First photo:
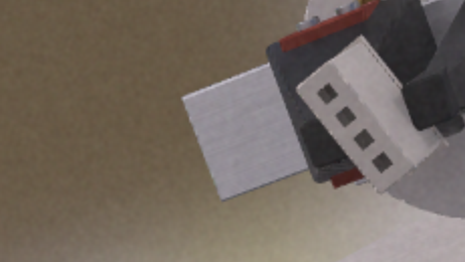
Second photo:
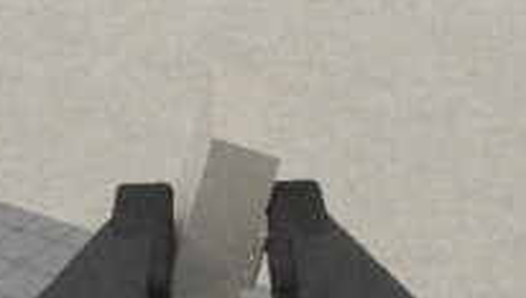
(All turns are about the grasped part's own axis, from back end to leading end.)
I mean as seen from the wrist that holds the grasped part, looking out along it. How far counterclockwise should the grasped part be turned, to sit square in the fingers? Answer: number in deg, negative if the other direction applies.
19

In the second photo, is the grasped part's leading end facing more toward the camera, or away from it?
away

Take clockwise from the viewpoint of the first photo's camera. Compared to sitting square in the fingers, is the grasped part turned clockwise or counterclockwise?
counterclockwise

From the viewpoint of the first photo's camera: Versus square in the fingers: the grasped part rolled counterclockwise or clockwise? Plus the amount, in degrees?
19 degrees counterclockwise
